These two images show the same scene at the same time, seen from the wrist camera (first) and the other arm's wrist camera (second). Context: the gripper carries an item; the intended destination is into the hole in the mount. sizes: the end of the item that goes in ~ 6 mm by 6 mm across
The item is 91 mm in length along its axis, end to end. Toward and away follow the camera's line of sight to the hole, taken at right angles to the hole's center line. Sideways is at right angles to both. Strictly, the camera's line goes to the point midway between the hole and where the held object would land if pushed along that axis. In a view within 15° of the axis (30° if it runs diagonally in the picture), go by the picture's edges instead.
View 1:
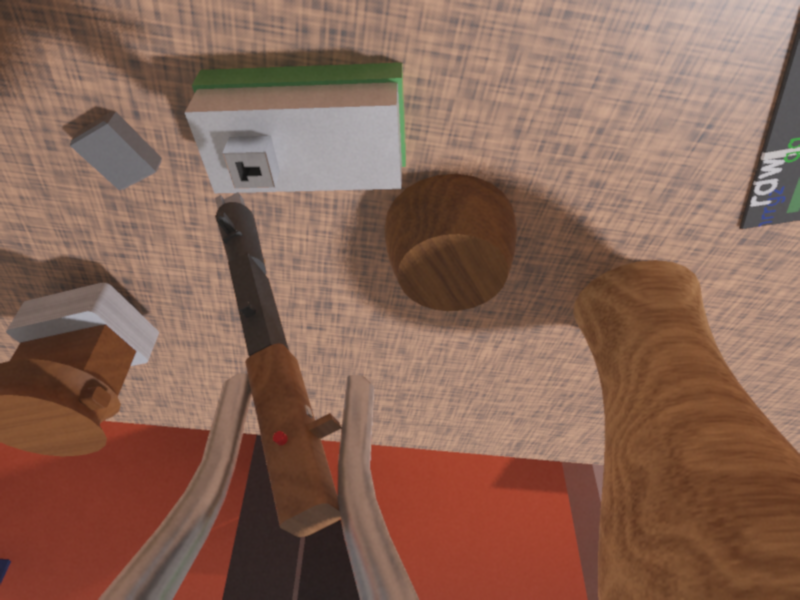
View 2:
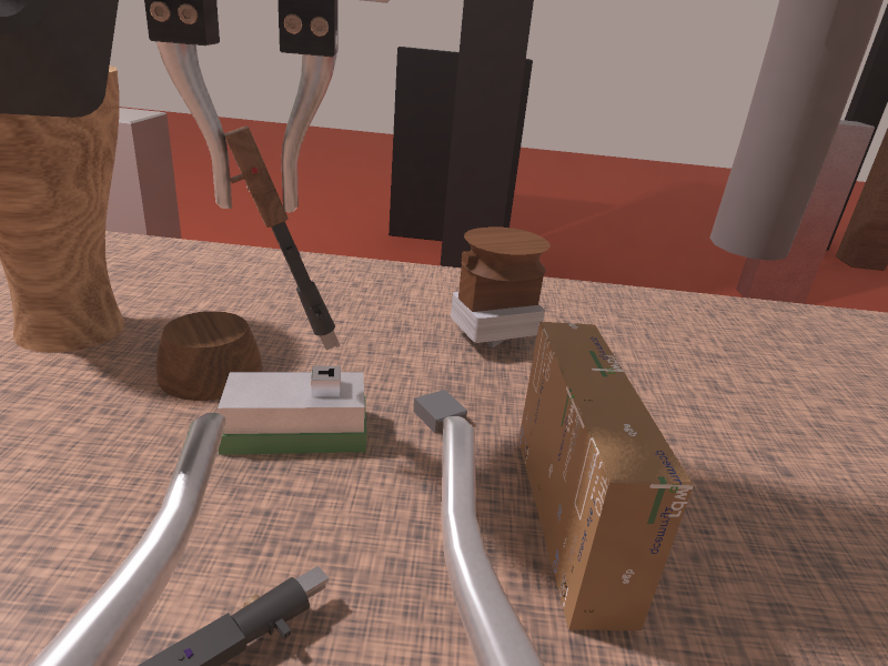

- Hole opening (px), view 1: (249, 171)
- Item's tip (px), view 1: (230, 200)
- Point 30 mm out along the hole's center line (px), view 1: (225, 243)
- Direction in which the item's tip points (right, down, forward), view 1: [-0.34, -0.69, 0.64]
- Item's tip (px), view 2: (332, 346)
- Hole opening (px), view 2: (326, 372)
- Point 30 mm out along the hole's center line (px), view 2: (326, 309)
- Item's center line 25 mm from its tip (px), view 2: (309, 294)
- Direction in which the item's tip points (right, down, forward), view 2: [0.27, 0.83, 0.49]
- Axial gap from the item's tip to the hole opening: 12.8 mm
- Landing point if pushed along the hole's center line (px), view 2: (332, 372)
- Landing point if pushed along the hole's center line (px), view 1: (240, 171)
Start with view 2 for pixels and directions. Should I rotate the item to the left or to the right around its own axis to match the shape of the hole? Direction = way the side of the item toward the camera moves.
Left
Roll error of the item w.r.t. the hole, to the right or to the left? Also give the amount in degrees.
16° right
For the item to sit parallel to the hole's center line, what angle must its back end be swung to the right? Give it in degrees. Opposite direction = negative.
21
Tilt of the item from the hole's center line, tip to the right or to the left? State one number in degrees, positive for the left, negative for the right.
-21
